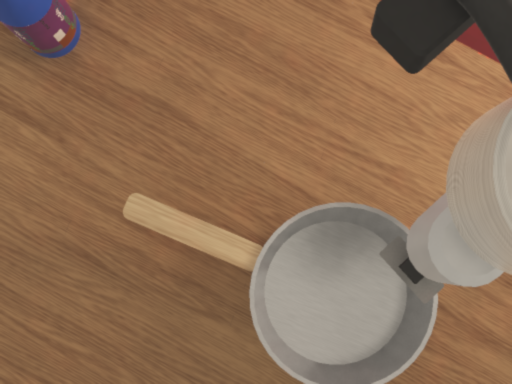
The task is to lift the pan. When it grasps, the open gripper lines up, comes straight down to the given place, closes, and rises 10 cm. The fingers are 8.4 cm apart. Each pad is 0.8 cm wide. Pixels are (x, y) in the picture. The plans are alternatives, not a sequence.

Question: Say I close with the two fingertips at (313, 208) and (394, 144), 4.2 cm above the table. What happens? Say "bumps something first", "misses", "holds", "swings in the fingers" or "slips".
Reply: bumps something first

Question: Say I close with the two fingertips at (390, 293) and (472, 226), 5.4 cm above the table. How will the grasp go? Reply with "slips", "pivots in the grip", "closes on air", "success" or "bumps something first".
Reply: pivots in the grip
